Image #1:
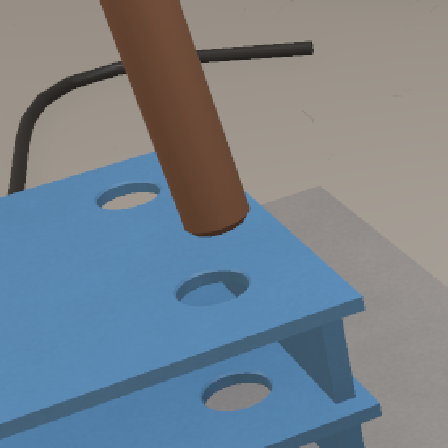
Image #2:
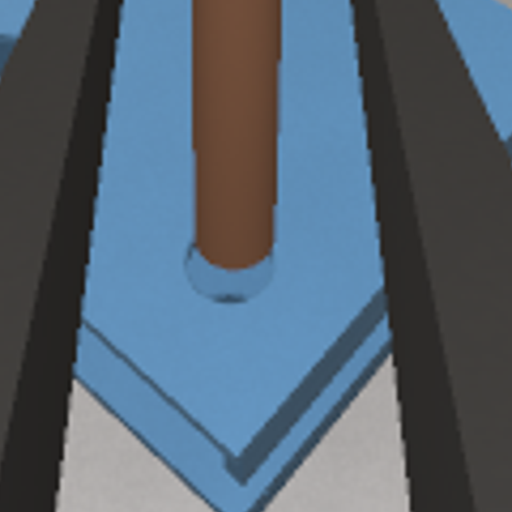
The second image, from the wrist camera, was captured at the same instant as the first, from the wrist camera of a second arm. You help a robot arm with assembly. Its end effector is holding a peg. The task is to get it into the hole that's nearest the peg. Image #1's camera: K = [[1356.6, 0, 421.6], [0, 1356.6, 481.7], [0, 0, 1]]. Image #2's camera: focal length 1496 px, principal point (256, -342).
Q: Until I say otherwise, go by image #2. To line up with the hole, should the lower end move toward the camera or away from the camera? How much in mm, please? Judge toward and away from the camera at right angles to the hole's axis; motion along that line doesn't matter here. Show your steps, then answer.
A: Image #2: lower end at (234, 241), hole at (230, 260)
Image #1: lower end at (219, 225), hole at (212, 286)
Let g be the gap along the axis, d the offset away from image #2's camera, and s the offset to the right in image #2
s ≈ 0.5 mm
In image #2 it looks 1.9 mm out along the axis: 0.5 g + 0.87 d = 1.9
In image #1 it looks 7.4 mm out along the axis: 0.89 g + 0.25 d + 0.37 s = 7.4
Solving: g = 8.9 mm, d = -3.0 mm
Final answer: away, 3.0 mm
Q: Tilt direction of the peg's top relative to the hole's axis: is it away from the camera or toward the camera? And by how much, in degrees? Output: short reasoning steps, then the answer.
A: If it were straight, the peg would be seen about 30° from end-on
It's seen about 38° from end-on
Its top leans 38 - 30 = 8° away from the camera, so its lower end points toward the camera
Final answer: away, 8°
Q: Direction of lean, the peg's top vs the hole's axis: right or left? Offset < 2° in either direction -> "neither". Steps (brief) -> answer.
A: Lower end at (234, 241)
30 mm back along its center line: (236, 39)
If it were straight, that would be at (235, 73)
The difference has a component of 0.7 px right
At about 10.22 px/mm, that's 0.7 / 10.22 = 0.1 mm
Its top leans asin(0.1 / 30) = 0° that way
Final answer: neither
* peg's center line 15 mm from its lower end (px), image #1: (180, 114)
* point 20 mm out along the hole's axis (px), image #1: (179, 144)
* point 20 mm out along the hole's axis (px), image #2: (230, 159)
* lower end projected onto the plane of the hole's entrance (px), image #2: (234, 284)
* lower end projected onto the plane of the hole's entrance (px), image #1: (233, 286)
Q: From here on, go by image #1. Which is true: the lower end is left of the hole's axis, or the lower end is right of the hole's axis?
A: right
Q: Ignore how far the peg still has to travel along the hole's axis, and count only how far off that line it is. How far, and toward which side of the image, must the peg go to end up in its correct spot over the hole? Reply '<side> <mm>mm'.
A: left 2.7mm
